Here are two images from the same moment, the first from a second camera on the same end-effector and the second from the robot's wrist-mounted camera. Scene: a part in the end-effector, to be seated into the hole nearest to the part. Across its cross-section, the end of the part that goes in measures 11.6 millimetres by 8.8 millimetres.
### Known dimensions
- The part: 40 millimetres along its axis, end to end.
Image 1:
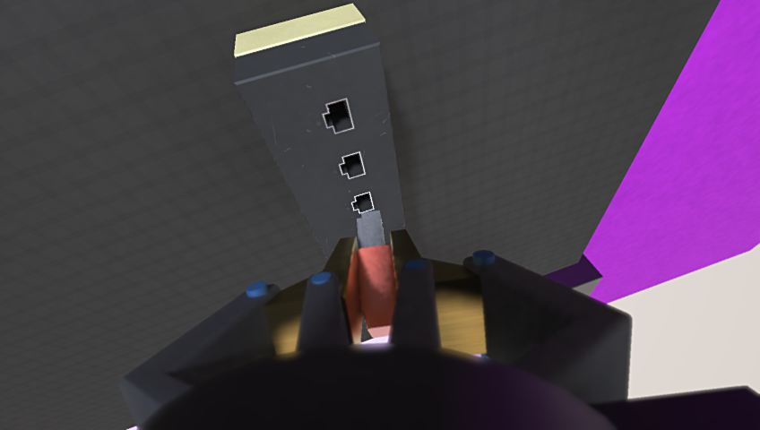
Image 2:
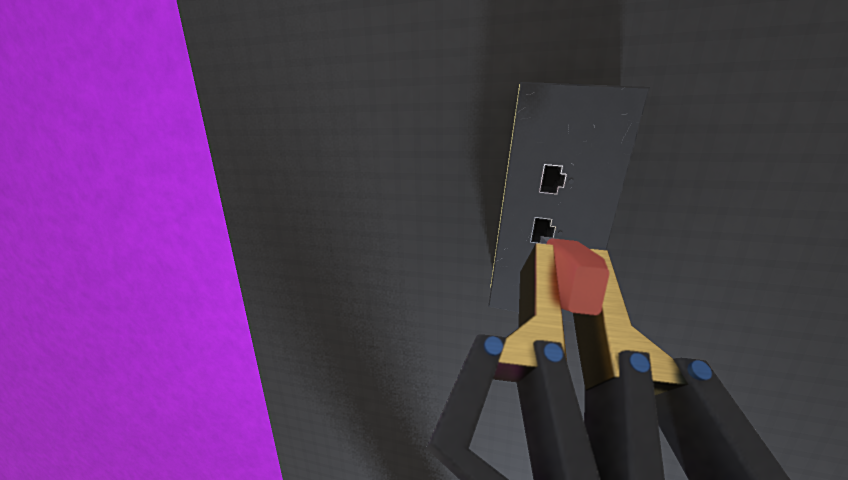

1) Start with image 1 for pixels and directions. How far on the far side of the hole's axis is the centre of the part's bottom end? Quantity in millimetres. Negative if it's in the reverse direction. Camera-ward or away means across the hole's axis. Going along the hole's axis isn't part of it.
2
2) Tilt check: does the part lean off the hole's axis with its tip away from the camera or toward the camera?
toward
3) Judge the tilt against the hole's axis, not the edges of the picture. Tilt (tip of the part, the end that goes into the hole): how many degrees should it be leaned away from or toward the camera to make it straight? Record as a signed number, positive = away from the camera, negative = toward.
7°
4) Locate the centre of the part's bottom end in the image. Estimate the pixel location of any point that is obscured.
(372,219)
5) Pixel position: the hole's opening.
(354,165)
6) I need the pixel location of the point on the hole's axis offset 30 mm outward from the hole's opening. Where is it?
(371,216)
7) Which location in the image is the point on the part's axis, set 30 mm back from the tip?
(381,299)
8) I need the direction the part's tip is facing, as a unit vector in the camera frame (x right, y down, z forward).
[-0.10, -0.83, 0.55]
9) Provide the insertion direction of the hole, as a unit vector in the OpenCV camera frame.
[-0.26, -0.71, 0.66]
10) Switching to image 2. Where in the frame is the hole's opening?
(540,230)
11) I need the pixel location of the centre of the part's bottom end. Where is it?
(546,251)
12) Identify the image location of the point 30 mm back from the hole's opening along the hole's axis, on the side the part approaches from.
(545,255)
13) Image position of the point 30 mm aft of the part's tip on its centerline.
(575,278)
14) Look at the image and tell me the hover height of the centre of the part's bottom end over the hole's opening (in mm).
30 mm
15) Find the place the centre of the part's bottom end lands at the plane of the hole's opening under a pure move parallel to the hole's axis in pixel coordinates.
(541,227)
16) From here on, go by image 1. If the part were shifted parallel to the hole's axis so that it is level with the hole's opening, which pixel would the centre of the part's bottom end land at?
(354,169)
